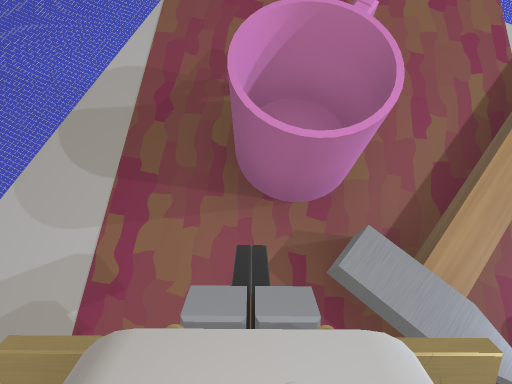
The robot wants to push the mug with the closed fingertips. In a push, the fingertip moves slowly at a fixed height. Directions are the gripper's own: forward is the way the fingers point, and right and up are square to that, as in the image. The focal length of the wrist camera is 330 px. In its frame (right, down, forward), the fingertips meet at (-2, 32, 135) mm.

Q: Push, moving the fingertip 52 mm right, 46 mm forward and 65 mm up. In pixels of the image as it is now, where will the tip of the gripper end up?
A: (357, 106)

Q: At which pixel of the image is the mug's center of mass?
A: (305, 111)

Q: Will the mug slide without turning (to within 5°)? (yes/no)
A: no

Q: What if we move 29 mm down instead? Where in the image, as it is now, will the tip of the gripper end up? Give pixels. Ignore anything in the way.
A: (250, 330)

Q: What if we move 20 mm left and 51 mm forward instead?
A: (216, 224)
